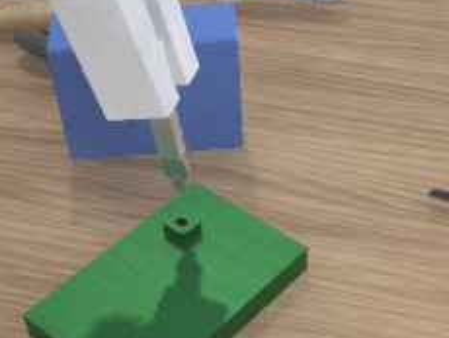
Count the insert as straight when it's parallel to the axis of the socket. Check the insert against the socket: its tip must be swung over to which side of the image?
Left

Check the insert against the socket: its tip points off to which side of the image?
Right

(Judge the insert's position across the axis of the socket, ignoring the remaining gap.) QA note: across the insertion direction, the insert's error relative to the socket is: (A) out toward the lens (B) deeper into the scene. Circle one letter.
B

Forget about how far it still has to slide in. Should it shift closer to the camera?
Yes

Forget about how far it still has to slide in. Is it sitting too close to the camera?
No

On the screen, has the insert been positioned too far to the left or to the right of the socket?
It has been positioned too far to the right.

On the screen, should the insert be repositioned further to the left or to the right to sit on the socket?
It should be repositioned further to the left.

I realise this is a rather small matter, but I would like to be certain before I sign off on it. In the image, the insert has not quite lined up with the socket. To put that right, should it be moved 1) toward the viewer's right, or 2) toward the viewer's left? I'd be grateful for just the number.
2
